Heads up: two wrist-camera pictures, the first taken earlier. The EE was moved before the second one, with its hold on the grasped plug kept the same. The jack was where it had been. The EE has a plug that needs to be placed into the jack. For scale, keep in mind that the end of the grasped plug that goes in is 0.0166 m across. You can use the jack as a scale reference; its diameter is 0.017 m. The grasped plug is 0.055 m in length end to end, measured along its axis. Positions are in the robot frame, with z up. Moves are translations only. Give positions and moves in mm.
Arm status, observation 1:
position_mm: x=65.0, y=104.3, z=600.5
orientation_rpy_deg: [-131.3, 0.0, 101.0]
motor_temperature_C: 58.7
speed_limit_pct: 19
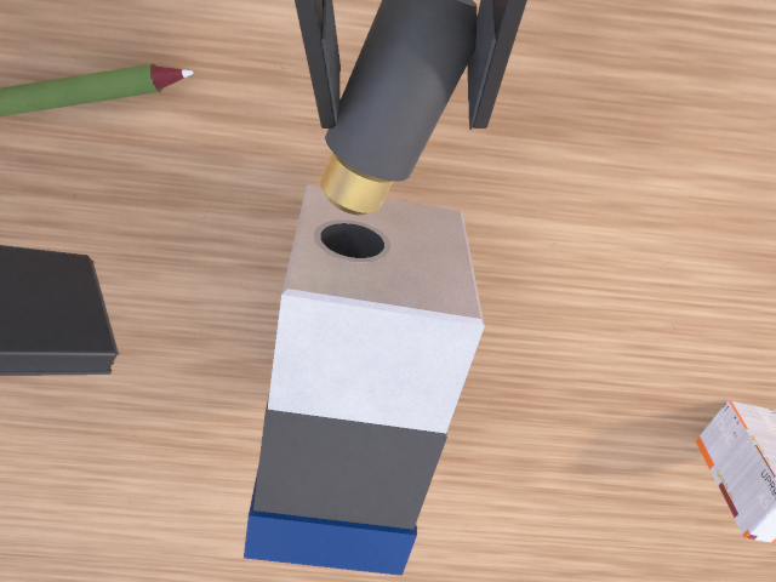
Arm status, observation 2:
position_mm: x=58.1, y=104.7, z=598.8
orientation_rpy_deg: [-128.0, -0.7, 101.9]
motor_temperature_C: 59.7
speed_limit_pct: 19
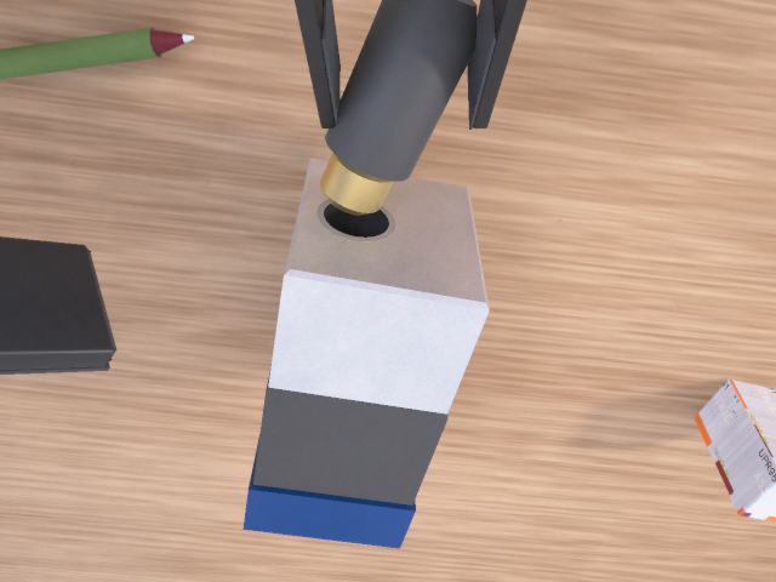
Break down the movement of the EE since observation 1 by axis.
x=-6.9, y=0.4, z=-1.7
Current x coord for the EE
58.1
